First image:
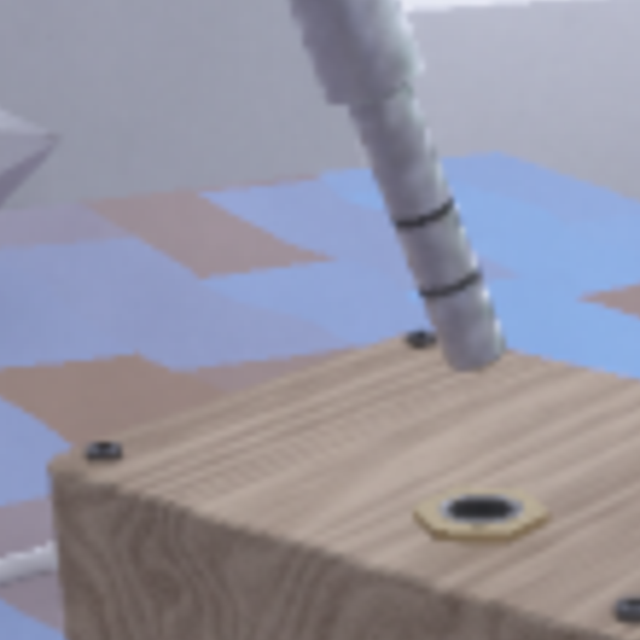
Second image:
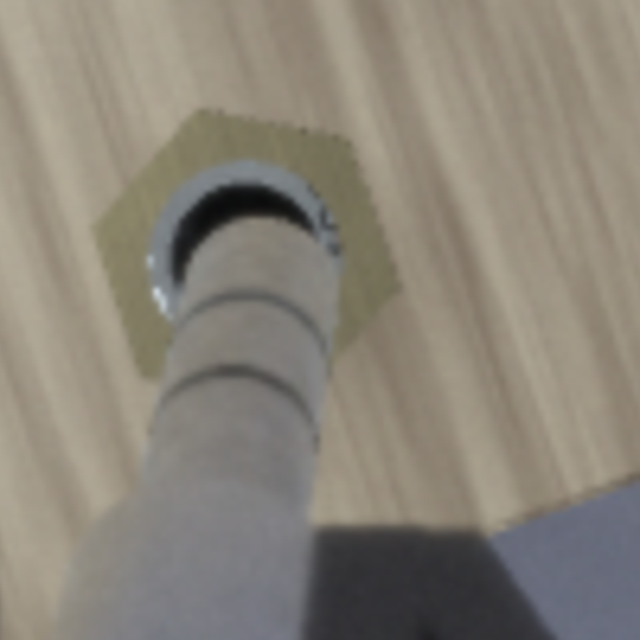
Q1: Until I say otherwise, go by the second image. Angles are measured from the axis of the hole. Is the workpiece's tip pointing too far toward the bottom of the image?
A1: No

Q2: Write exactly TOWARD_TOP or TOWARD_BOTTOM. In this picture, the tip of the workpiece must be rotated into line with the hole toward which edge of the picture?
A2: TOWARD_BOTTOM

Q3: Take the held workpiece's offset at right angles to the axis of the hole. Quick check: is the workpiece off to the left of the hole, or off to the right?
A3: It's off to the right.

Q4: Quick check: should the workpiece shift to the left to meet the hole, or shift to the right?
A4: It should shift to the left.

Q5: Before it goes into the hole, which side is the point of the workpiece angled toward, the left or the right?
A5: It's angled toward the right.

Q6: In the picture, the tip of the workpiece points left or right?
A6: right

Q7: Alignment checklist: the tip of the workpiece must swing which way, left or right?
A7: left
